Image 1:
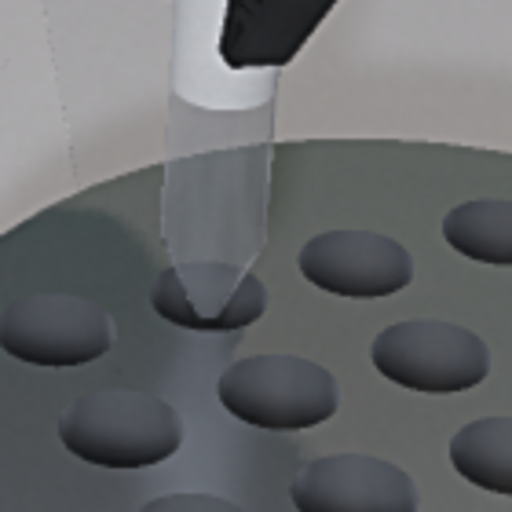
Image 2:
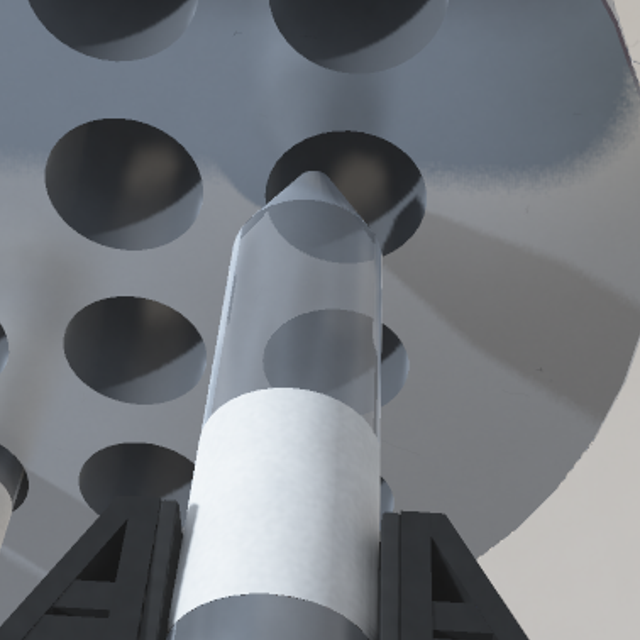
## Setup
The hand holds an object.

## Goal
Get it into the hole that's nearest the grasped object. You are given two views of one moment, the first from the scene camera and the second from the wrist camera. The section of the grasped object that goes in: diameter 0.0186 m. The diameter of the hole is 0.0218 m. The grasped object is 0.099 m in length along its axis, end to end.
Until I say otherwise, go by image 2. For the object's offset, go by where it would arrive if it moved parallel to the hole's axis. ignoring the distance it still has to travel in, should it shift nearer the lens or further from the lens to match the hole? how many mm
further from the lens, 2 mm

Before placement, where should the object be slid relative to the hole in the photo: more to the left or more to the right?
It should be slid more to the right.

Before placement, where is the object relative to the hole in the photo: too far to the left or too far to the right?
It's too far to the left.

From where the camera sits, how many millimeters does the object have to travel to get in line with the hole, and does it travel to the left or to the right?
4 mm, to the right
